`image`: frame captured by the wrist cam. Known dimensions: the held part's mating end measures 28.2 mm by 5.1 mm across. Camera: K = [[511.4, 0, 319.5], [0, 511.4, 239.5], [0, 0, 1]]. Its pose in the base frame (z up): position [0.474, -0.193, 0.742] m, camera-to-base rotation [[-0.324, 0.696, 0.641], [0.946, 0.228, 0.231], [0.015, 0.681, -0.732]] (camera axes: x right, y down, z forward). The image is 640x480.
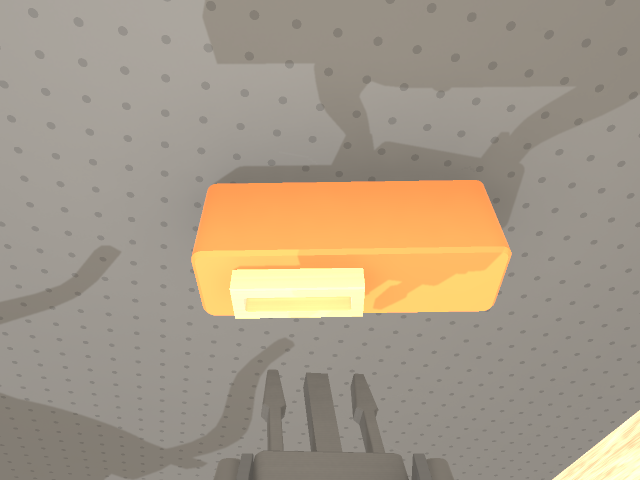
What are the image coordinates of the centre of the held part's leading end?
(315, 379)
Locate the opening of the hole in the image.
(298, 304)
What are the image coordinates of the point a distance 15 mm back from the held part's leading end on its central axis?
(322, 424)
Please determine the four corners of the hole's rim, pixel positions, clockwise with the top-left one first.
(243, 298), (352, 296), (351, 310), (245, 311)
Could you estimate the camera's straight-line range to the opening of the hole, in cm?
13.8 cm
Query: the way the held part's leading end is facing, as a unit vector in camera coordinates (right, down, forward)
[-0.12, -0.47, 0.88]
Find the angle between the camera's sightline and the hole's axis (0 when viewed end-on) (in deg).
50
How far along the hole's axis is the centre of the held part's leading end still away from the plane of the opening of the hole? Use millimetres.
16 mm
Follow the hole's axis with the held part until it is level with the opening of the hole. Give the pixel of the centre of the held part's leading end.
(314, 329)
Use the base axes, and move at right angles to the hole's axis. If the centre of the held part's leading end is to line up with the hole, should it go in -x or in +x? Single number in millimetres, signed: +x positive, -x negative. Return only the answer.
-9
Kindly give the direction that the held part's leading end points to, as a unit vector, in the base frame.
[0.27, -0.02, -0.96]
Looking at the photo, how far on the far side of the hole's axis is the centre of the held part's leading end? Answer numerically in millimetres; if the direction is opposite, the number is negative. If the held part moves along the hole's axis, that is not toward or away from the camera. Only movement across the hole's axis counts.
11
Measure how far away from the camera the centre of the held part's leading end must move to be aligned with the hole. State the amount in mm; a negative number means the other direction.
-11
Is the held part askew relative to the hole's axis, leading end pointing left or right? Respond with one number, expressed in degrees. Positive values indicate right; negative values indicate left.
-6
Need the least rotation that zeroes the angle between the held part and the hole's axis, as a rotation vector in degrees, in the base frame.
[1, 16, 0]
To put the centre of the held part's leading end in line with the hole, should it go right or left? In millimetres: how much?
5 mm left
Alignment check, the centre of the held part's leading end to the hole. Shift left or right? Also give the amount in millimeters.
5 mm left
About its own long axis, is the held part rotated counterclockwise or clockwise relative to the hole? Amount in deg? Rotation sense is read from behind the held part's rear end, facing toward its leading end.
11° clockwise
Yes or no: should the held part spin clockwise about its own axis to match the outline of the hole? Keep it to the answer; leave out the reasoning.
No
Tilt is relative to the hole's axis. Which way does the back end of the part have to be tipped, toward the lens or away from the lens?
Away from the lens
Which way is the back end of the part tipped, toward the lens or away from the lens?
Toward the lens
